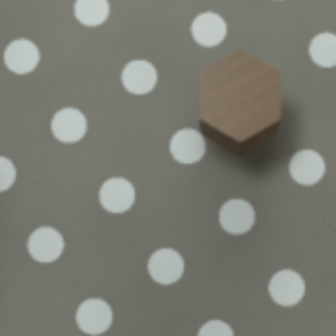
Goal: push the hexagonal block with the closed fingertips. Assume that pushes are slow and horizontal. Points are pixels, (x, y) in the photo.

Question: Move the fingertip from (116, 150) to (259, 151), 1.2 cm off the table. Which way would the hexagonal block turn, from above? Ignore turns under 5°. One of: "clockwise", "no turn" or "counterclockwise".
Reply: counterclockwise
